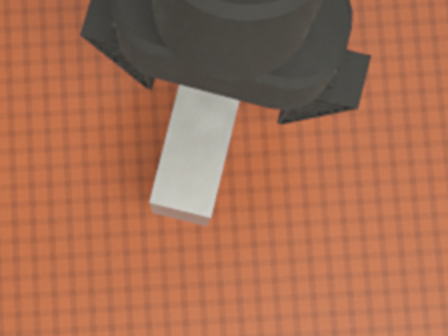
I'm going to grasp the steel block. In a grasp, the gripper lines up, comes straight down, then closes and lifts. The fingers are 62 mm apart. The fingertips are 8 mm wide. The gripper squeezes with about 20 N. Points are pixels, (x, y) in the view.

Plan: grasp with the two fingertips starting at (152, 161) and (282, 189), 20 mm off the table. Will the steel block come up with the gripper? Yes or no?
Yes
